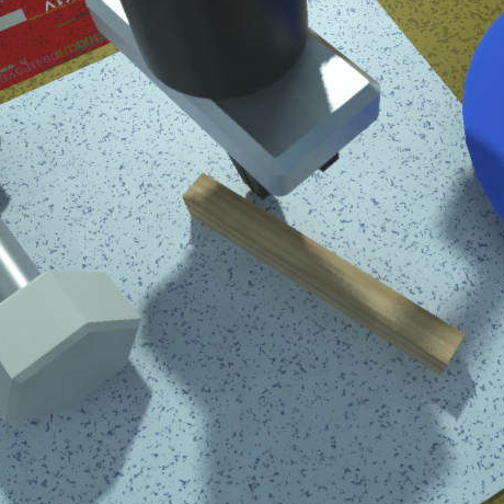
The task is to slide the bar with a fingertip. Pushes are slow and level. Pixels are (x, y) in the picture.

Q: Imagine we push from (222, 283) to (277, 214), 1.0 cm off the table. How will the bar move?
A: It slides, and turns clockwise by about 20° (seen from above).
